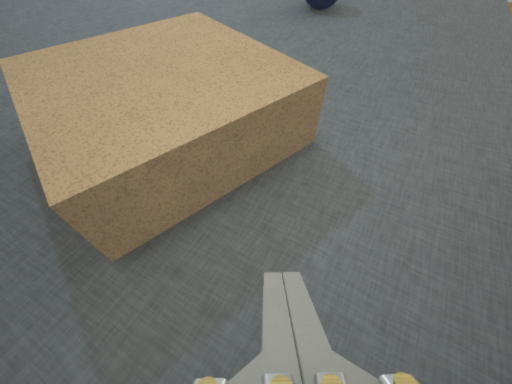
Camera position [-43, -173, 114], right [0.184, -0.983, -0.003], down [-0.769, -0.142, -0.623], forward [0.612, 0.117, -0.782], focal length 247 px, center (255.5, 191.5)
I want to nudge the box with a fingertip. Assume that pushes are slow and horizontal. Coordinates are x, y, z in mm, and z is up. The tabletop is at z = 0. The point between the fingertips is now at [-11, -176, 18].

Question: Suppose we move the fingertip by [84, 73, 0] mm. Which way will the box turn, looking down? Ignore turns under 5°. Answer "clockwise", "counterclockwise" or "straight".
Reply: straight
